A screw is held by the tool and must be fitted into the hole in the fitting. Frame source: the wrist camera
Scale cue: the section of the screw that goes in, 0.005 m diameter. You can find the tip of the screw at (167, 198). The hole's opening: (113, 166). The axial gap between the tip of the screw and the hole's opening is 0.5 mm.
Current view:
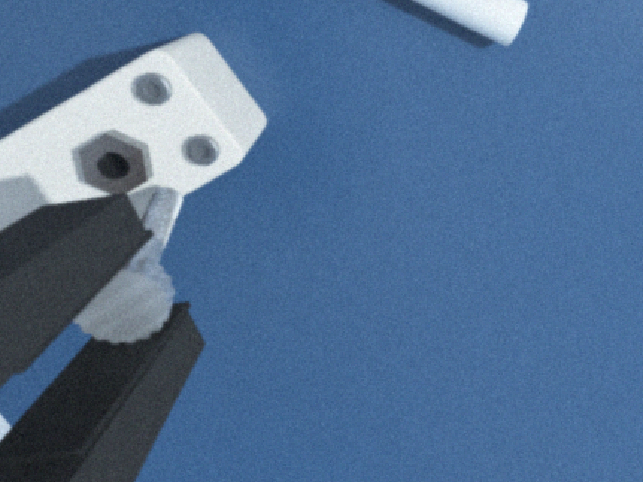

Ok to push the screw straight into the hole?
Not yet. Tilt the screw's back end 6 degrees left and 4 degrees toward the top of the picture, pivoting on its leading end. Move the screw 7.9 mm left and 6.5 mm toward the top of the picture. Then slide it straight in.
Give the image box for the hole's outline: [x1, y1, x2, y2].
[97, 152, 129, 180]
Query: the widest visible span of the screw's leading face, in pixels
30
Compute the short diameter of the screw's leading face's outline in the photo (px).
24
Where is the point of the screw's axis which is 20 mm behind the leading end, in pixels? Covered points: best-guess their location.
(143, 252)
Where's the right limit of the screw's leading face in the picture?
(182, 197)
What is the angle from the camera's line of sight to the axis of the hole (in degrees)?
28
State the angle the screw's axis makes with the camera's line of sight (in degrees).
27
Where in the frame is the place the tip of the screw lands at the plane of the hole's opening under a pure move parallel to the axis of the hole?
(168, 197)
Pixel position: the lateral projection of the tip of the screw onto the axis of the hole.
(112, 167)
